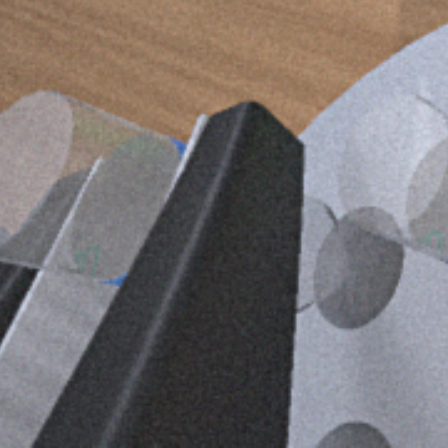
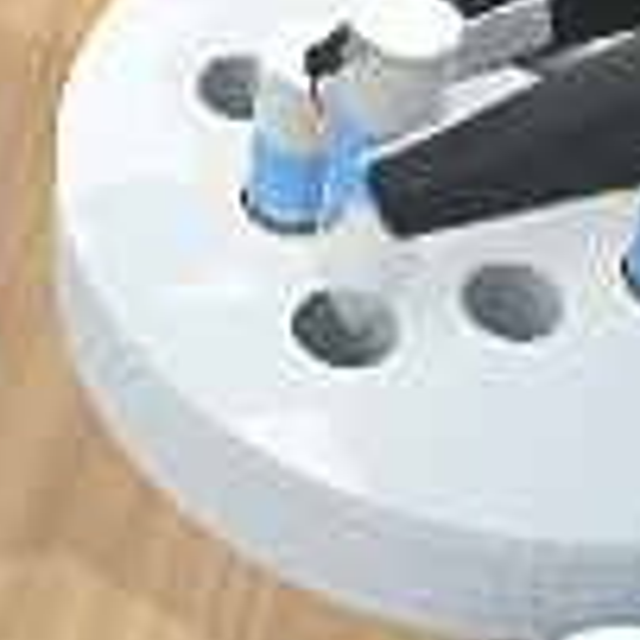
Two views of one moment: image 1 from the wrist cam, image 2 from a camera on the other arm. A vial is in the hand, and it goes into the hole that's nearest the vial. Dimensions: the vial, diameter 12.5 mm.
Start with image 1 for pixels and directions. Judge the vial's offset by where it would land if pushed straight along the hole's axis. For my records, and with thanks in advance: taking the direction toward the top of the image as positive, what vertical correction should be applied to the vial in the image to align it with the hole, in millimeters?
+0.9 mm

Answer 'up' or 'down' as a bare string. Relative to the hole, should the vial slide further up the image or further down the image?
up

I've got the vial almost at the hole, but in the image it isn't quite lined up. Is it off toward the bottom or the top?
bottom

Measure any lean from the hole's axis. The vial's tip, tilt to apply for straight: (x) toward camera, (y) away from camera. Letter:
x
